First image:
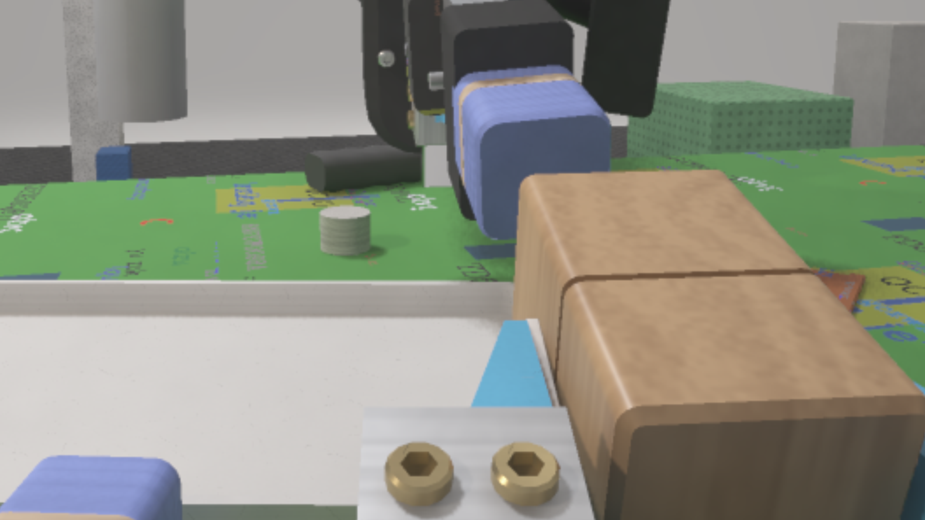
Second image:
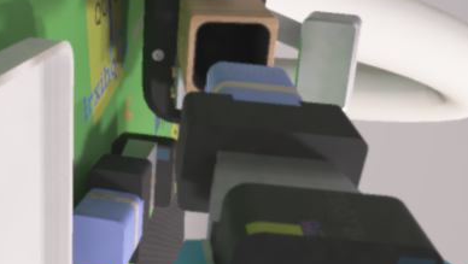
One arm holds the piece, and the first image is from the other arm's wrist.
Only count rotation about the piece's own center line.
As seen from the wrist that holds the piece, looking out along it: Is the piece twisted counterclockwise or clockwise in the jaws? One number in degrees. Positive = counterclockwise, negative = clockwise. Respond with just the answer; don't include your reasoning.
-4
